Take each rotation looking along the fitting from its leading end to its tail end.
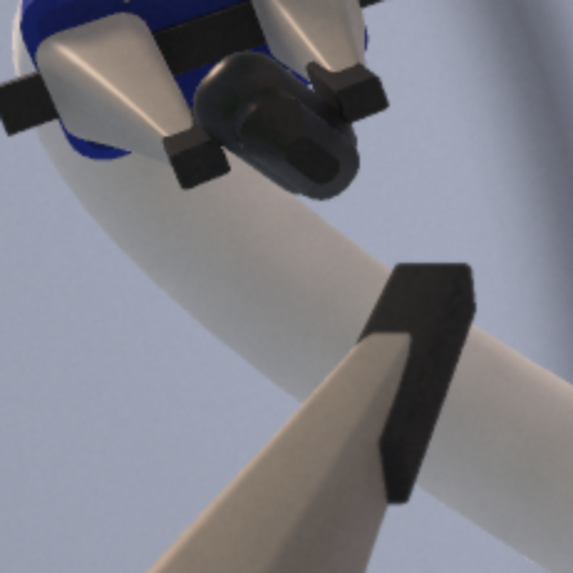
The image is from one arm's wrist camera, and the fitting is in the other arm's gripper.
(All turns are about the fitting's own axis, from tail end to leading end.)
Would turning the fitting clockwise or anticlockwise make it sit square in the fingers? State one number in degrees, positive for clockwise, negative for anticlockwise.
28

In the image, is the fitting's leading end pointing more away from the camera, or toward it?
toward
